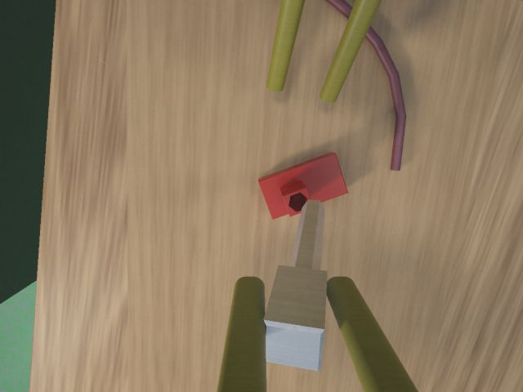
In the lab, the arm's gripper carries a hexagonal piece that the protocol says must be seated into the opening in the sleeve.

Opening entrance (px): (298, 202)
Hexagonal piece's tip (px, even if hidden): (313, 208)
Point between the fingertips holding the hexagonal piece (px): (294, 286)
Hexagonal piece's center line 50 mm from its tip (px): (304, 265)
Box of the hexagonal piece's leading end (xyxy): [303, 200, 323, 216]
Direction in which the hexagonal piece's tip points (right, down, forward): [0.22, -0.42, 0.88]
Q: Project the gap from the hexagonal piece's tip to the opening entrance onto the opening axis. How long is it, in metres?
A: Hard to tell when looking along the axis: about 0.0100 to 0.0310 m. A look from the side would help.
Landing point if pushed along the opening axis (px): (306, 198)
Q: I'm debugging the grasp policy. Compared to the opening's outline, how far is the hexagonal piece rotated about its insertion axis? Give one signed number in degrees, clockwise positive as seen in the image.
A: 20°
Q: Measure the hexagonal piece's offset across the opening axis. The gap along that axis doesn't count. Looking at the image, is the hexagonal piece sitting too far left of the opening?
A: No
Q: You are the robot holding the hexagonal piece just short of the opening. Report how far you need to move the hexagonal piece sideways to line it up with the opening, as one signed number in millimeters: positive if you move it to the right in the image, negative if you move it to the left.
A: -5.2 mm
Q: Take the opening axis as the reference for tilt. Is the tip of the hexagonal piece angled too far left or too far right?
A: Too far right
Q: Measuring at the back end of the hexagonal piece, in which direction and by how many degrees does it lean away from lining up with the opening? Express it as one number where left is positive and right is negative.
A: +12°
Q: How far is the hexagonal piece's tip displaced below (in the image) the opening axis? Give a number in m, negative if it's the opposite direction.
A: -0.0024
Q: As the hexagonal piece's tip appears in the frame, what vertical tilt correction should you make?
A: Tip tilted down
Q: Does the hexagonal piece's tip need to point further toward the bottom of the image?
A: Yes
